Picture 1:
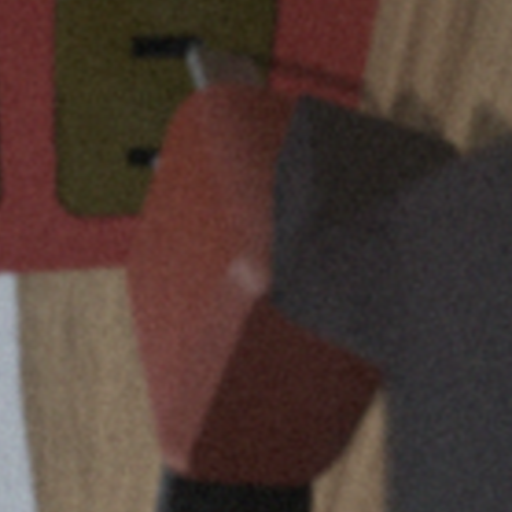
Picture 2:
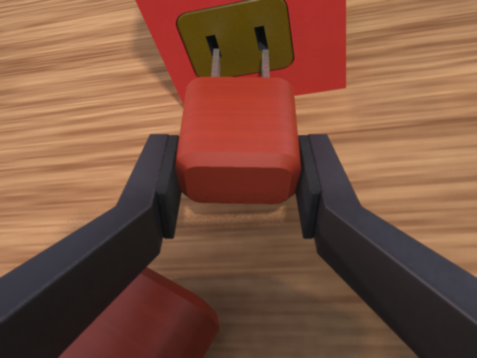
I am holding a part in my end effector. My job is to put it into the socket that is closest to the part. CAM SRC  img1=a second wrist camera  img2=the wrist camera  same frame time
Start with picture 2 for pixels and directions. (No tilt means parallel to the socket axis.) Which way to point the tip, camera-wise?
Toward the camera.

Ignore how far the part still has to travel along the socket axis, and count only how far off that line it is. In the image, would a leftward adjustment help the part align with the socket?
Yes

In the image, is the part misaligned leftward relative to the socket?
No

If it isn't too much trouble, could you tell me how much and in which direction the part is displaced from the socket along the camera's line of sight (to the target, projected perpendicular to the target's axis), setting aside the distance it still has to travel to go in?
3.3 mm away from the camera

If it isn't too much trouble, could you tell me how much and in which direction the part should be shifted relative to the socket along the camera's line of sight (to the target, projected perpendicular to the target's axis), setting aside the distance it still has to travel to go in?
3.3 mm toward the camera

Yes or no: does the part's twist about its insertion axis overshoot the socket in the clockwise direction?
Yes
